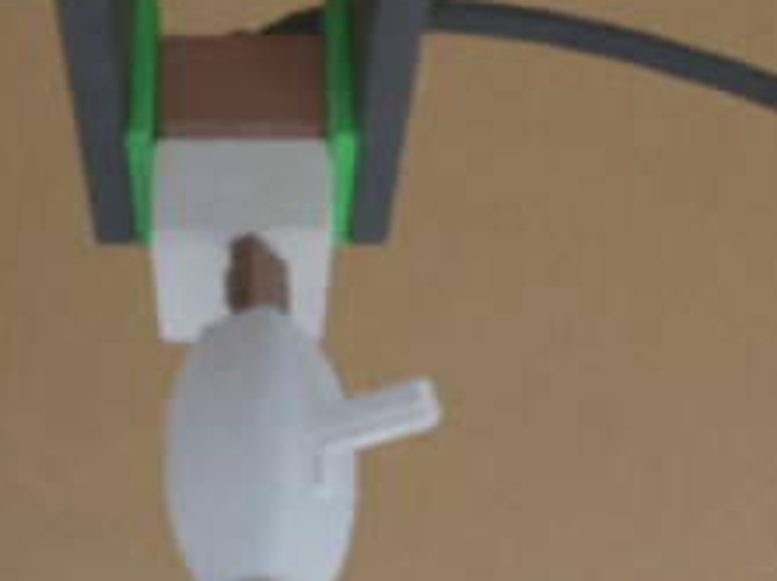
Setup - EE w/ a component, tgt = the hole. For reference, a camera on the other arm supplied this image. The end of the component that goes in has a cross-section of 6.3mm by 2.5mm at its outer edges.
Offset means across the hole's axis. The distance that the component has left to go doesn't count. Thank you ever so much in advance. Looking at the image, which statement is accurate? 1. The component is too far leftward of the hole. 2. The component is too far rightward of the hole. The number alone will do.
2
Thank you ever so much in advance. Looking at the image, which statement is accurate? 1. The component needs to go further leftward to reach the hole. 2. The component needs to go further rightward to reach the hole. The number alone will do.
1
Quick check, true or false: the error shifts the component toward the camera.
True
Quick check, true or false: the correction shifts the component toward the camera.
False
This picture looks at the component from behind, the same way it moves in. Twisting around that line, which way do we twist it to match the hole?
Clockwise.
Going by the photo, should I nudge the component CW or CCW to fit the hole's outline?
Nudge it 34° CW.
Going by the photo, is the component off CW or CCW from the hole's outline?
It's off 34° CCW.
